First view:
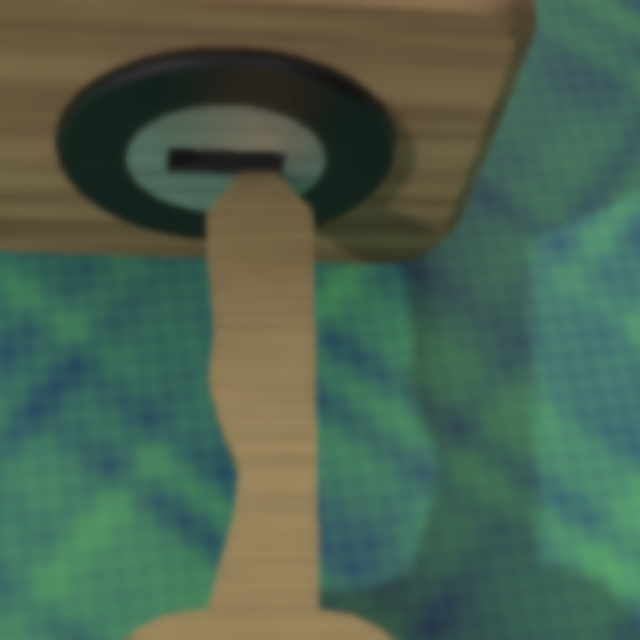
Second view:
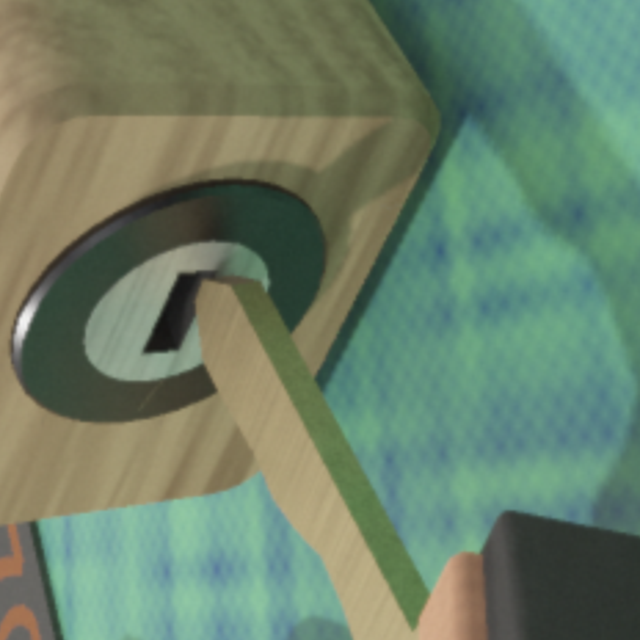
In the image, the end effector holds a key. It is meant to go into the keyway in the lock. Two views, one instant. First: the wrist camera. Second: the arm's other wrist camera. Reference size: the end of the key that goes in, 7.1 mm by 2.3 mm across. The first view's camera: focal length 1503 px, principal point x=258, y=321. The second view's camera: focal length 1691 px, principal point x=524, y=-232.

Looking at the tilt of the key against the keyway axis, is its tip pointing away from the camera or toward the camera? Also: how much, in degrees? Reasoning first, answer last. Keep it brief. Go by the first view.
If it were straight, the key would be seen about 58° from end-on
It's seen about 61° from end-on
Its back end leans 61 - 58 = 3° away from the camera, so its tip points toward the camera
Final answer: 3° toward
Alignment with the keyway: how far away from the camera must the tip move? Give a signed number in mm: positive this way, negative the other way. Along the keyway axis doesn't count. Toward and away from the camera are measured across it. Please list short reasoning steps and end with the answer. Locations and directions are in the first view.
The first view: tip at x=258, y=179, keyway at x=226, y=161
The second view: tip at x=214, y=288, keyway at x=178, y=311
Let g be the gap along the axis, d the offset away from the first view's camera, and s the offset to the right in the first view
s ≈ 2.2 mm
In the first view it looks 1.2 mm out along the axis: 0.85 g + 0.53 d - 0.01 s = 1.2
In the second view it looks 2.8 mm across the axis (right is positive): 0.86 d + 0.51 s = 2.8
Solving: g = 0.2 mm, d = 2.0 mm
Final answer: -2.0
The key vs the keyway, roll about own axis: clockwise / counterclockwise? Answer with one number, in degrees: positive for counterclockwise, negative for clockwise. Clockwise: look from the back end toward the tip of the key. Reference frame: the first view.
5
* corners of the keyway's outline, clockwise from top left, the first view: x=167, y=147, x=286, y=151, x=282, y=175, x=166, y=171
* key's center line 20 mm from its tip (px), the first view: x=258, y=462
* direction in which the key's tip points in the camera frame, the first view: [0.00, -0.92, 0.39]
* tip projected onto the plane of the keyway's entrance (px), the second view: x=213, y=286
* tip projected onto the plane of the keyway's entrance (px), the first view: x=258, y=176
